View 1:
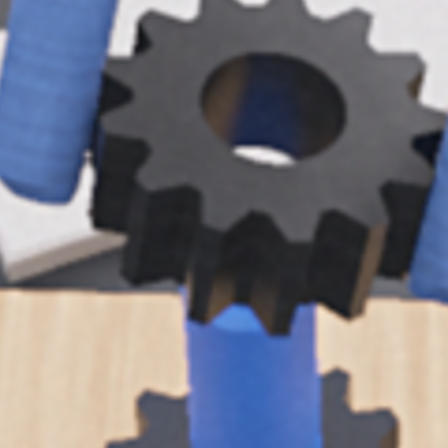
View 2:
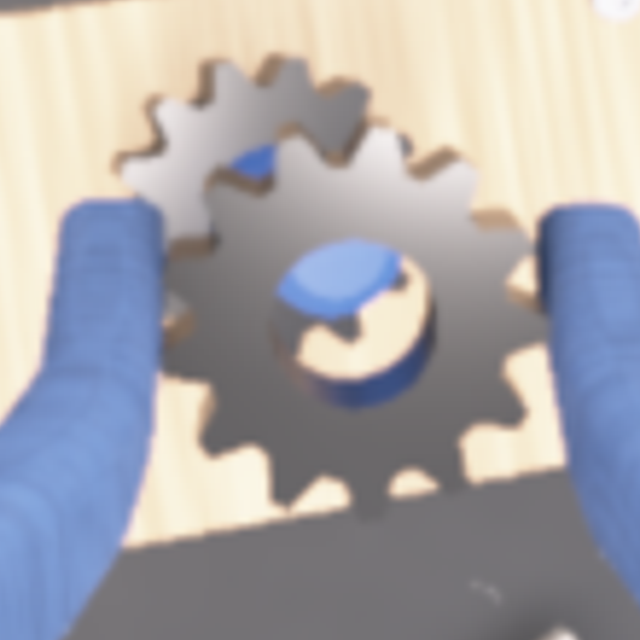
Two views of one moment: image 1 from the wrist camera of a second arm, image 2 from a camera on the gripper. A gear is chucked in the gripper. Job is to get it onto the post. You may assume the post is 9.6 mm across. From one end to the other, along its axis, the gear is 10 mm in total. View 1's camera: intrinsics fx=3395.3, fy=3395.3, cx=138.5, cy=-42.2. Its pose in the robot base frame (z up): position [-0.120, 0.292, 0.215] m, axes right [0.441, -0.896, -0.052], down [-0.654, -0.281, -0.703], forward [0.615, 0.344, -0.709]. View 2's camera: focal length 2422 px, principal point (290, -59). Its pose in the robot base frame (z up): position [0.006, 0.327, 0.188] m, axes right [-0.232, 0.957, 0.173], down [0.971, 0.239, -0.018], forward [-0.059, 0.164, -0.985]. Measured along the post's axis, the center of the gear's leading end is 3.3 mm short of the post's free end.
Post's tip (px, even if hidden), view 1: (247, 265)
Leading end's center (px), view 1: (254, 203)
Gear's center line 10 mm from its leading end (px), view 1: (273, 107)
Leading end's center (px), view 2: (346, 297)
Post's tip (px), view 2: (336, 246)
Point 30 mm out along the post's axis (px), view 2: (443, 304)
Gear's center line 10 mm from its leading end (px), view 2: (353, 325)
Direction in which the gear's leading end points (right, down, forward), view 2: [-0.02, -0.02, 1.00]
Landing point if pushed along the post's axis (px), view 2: (337, 291)
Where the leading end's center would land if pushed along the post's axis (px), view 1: (255, 233)
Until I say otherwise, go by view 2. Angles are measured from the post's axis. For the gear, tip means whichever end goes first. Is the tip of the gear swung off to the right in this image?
Yes.
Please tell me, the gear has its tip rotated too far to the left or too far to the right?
Too far to the right.
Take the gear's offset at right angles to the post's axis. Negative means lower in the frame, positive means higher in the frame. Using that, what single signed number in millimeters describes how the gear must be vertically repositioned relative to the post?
+3.0 mm
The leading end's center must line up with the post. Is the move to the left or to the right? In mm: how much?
0.0 mm
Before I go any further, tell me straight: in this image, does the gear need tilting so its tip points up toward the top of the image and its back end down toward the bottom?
No
